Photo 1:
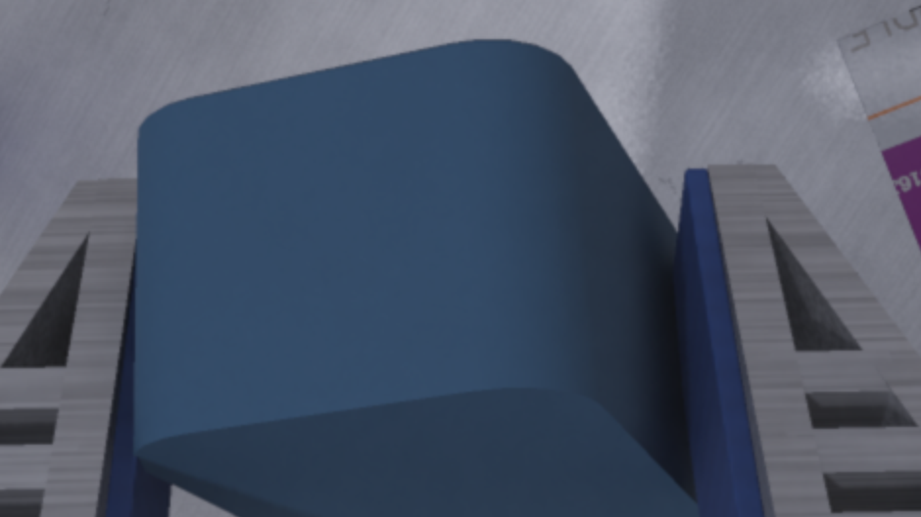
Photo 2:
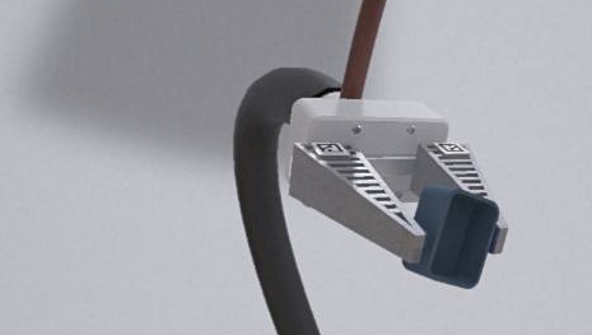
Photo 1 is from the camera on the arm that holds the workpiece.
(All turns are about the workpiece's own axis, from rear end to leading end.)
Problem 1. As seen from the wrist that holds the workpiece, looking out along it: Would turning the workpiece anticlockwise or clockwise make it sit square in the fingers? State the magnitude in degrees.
19 degrees clockwise
